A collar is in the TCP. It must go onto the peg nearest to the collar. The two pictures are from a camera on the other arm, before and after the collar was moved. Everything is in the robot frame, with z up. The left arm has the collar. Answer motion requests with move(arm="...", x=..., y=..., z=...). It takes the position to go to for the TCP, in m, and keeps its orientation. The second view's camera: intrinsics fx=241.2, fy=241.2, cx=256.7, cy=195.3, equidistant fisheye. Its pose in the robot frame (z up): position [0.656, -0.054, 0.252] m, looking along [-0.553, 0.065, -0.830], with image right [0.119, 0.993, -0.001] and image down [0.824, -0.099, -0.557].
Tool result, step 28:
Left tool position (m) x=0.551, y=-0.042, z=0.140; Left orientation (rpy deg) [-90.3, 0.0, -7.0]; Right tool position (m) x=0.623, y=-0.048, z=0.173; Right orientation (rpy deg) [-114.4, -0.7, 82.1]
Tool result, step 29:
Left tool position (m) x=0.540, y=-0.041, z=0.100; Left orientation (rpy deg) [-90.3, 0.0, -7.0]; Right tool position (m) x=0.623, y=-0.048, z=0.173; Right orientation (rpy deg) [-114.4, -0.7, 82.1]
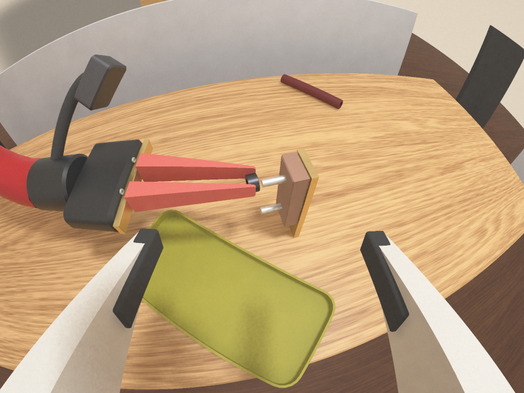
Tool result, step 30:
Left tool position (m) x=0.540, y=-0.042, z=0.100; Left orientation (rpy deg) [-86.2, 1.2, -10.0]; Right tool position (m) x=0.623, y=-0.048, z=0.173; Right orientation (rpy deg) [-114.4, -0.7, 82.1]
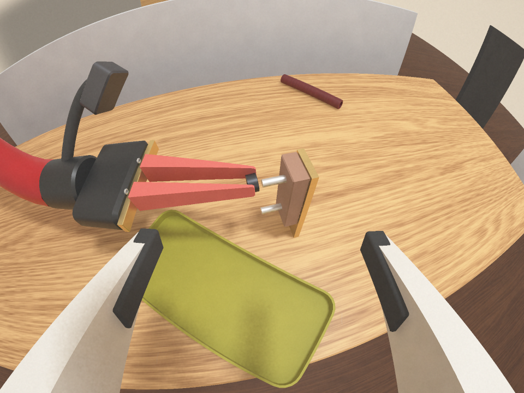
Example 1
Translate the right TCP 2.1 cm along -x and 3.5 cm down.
move(arm="right", x=0.602, y=-0.048, z=0.138)

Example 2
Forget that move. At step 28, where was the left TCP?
x=0.551, y=-0.042, z=0.140
